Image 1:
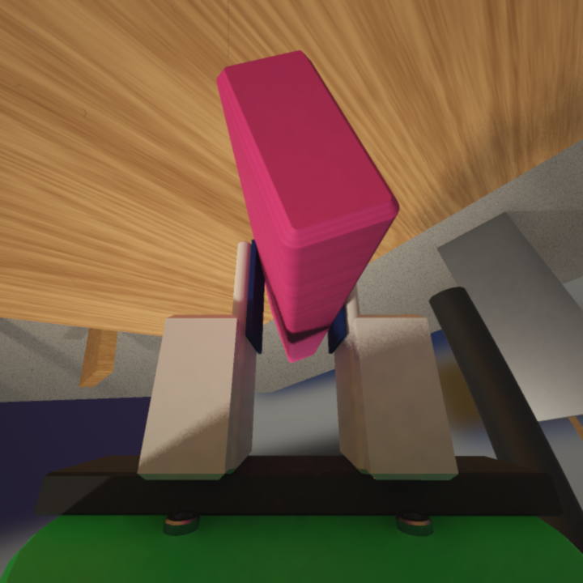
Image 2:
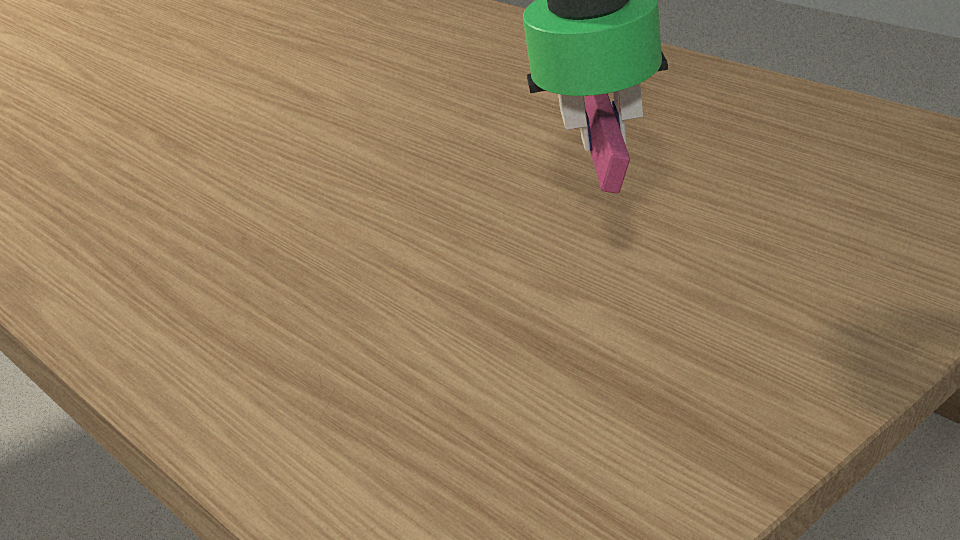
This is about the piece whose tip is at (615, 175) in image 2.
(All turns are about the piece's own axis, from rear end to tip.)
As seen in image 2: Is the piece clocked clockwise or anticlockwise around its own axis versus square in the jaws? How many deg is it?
clockwise, 20 degrees
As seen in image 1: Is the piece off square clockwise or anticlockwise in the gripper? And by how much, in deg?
anticlockwise, 20 degrees
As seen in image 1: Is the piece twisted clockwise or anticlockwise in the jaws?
anticlockwise
